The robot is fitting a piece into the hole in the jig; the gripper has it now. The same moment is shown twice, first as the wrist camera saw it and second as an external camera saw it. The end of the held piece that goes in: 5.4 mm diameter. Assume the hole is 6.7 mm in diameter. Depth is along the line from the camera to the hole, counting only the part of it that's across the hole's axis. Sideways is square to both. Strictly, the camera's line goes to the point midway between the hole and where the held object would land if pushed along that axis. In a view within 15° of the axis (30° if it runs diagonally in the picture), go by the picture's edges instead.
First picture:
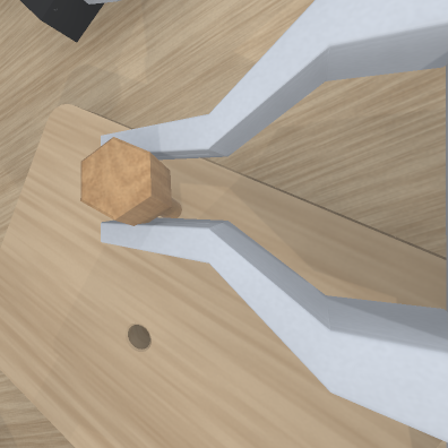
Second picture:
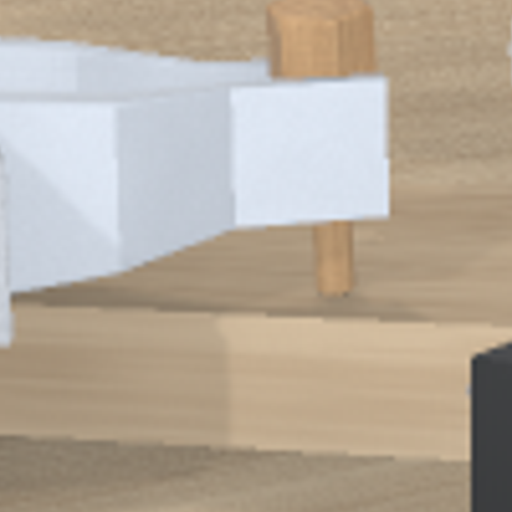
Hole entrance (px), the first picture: (138, 337)
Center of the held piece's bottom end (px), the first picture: (171, 210)
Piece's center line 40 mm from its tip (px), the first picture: (114, 177)
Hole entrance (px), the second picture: (358, 238)
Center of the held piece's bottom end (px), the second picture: (335, 288)
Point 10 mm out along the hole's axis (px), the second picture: (357, 170)
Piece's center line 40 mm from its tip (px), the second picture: (319, 9)
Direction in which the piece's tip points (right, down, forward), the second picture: [0.04, 0.95, 0.30]
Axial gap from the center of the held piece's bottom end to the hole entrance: 1 mm
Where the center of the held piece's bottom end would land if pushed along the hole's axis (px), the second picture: (335, 293)
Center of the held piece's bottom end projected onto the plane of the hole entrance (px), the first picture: (172, 209)
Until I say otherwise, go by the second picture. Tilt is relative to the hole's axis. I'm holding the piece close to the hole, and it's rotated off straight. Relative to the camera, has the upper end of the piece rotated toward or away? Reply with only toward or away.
toward
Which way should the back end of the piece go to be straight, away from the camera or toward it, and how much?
Away from the camera, 11 degrees.
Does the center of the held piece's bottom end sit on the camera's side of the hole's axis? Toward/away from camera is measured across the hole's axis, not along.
Yes
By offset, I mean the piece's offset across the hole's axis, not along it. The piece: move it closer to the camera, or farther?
Farther
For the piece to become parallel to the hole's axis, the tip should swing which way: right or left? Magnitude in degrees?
Left, 2°
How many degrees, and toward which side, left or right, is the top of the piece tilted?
2 degrees, left
